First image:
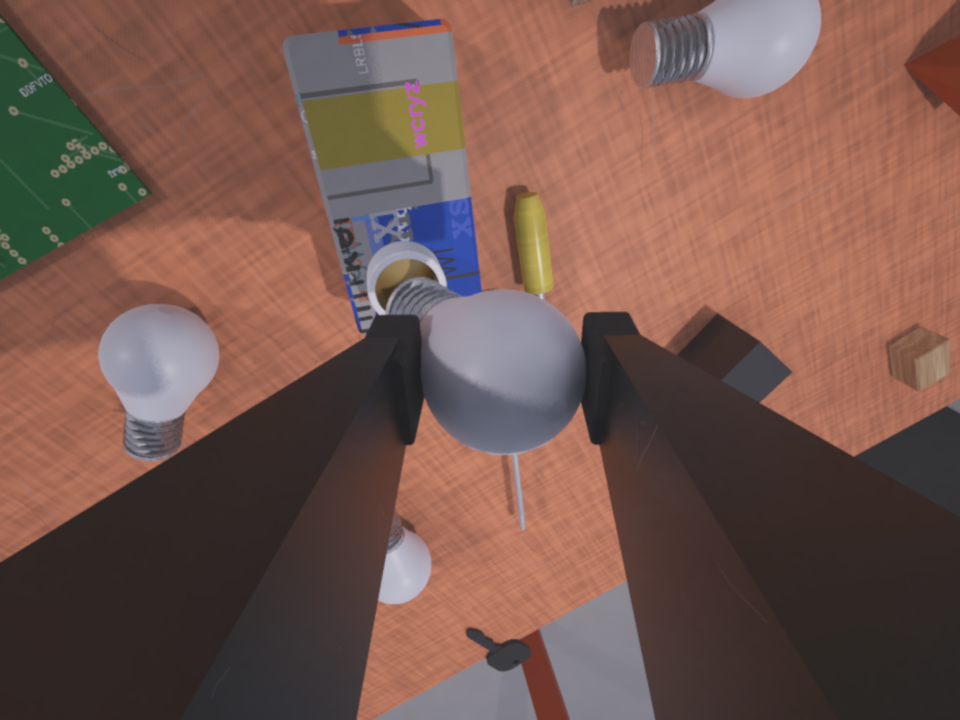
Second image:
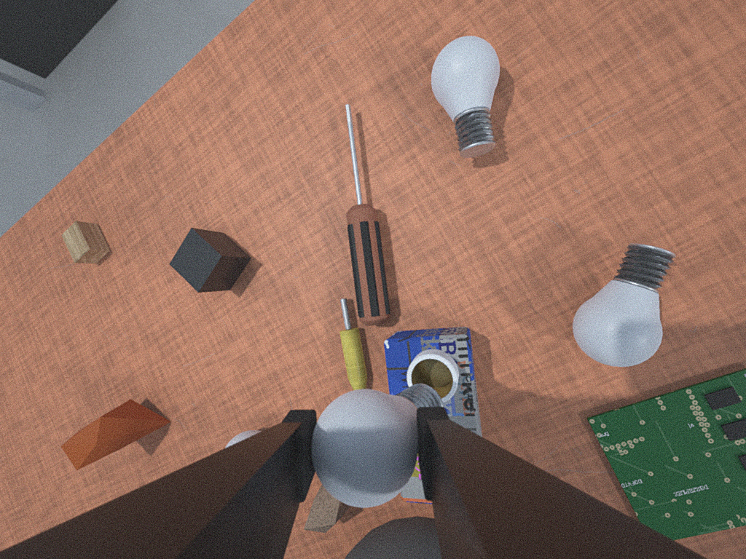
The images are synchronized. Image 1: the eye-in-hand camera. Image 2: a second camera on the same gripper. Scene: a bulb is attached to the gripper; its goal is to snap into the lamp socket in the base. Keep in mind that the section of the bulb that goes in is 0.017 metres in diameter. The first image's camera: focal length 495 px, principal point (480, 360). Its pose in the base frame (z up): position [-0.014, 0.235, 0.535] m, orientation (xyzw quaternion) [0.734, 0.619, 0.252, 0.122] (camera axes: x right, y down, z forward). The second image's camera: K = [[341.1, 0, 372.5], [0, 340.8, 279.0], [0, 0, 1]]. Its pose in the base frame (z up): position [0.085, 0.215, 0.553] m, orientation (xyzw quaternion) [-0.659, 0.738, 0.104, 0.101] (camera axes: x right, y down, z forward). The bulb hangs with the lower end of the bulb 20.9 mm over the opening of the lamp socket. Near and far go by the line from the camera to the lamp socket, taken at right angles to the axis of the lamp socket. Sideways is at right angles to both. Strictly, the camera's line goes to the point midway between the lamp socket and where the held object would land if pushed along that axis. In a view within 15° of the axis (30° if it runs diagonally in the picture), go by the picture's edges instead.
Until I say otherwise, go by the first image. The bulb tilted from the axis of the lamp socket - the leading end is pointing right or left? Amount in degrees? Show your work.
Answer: Leading end at (415, 308)
50 mm back along its center line: (549, 405)
If it were straight, that would be at (449, 435)
The difference has a component of 106.9 px right
At about 6.0 px/mm, that's 106.9 / 6.0 = 17.8 mm
Its rear end leans asin(17.8 / 50) = 21° that way, so its leading end points left
Answer: Left, 21 deg
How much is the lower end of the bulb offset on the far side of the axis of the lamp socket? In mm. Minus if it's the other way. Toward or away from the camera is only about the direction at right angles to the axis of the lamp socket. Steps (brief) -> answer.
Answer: The first image: leading end at (415, 308), lamp socket at (408, 290)
The second image: leading end at (424, 404), lamp socket at (431, 379)
Let g be the gap along the axis, d the offset away from the first image's camera, and s the offset to the right in the first image
s ≈ 0.7 mm
In the first image it looks 4.8 mm out along the axis: 0.38 g + 0.93 d - 0.01 s = 4.8
In the second image it looks 9.7 mm out along the axis: 0.32 g - 0.81 d + 0.49 s = 9.7
Solving: g = 20.8 mm, d = -3.3 mm
Answer: -3.3
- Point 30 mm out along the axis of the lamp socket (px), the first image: (420, 337)
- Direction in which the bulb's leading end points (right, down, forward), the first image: [-0.55, -0.41, 0.73]
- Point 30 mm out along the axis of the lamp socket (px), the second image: (421, 404)
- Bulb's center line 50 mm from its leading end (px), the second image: (332, 465)
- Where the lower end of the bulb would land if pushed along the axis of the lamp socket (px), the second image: (431, 387)
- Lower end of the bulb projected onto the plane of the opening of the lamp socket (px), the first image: (407, 278)
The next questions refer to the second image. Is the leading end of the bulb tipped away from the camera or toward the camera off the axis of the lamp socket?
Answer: Toward
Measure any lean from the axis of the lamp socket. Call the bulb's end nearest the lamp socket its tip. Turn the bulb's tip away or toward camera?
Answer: away
